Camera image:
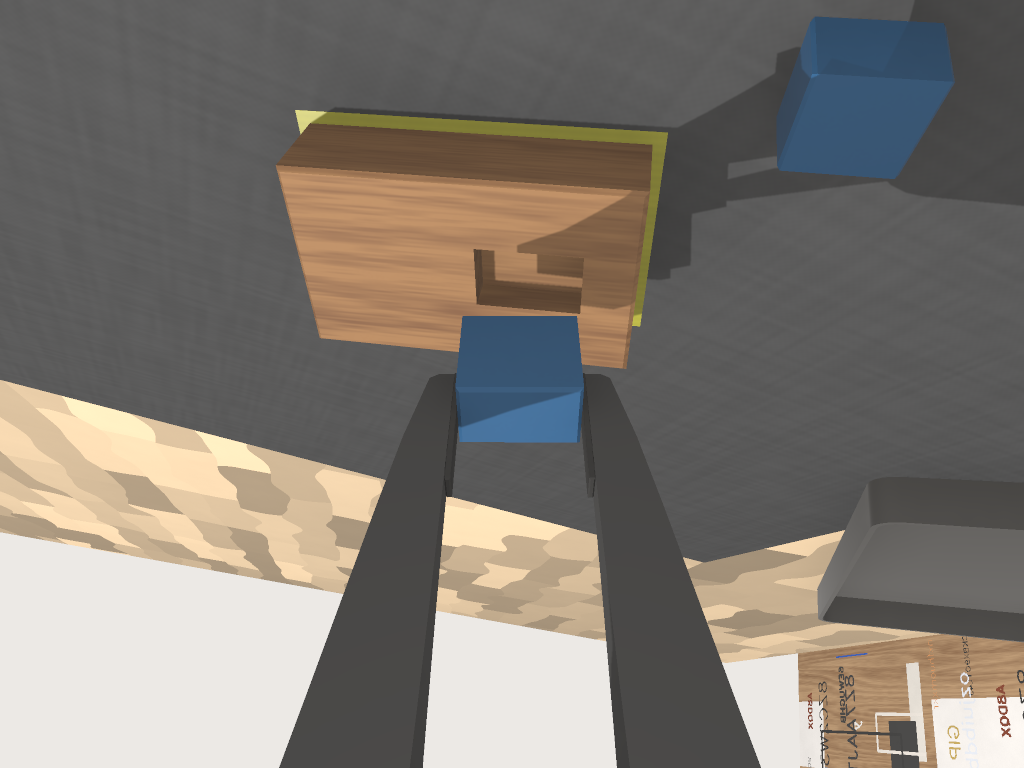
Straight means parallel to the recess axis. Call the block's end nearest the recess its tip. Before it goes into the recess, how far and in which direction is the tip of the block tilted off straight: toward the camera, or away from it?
4° away from the camera
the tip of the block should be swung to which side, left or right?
right
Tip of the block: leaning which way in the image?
Left
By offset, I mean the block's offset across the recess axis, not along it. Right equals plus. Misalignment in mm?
1.2 mm
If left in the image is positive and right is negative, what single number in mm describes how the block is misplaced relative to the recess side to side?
-1.2 mm
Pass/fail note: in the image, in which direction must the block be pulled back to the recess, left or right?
Left
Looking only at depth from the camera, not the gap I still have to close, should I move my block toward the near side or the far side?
Toward the near side.
